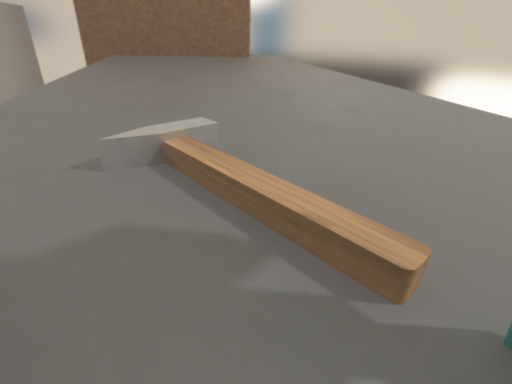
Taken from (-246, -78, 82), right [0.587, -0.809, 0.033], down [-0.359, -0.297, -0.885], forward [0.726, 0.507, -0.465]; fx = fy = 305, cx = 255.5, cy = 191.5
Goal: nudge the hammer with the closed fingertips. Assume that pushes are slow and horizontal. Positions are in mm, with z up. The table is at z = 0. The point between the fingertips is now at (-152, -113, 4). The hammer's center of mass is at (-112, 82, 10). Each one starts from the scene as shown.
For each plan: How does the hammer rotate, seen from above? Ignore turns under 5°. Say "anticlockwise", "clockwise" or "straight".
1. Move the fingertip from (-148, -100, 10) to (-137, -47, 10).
straight
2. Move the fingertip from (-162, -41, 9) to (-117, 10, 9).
anticlockwise
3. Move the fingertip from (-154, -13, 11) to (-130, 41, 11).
anticlockwise
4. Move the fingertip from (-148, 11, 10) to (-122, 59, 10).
anticlockwise
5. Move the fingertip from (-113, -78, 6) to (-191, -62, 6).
clockwise
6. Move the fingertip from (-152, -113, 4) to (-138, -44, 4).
straight
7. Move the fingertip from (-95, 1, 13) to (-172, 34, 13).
clockwise
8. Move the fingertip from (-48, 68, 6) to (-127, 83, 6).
straight
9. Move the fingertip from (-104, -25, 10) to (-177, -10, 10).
clockwise
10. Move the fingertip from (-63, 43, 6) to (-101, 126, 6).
anticlockwise
